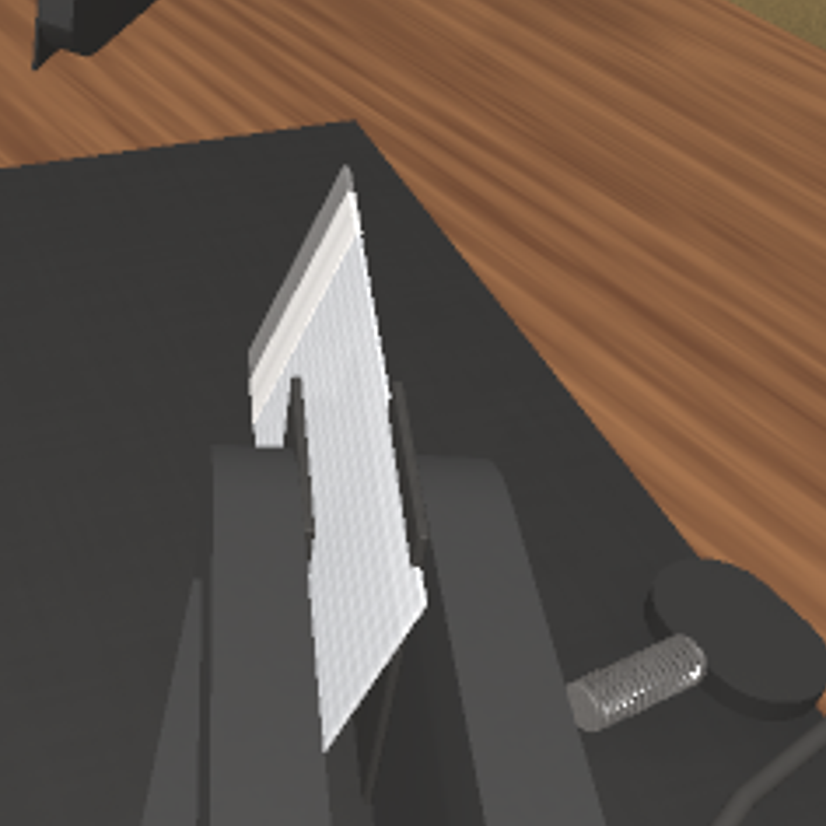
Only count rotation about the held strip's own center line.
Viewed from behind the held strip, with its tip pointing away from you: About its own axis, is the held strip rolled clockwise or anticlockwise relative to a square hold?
Clockwise

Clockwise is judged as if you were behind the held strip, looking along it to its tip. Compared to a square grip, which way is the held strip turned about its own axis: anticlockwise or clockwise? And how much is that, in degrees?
Clockwise, 18°

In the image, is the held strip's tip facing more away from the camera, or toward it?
Away

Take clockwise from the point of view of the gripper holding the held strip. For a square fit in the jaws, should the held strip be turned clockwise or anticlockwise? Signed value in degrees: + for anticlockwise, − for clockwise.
18

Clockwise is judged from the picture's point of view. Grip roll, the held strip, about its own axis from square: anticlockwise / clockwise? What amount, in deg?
Clockwise, 18°
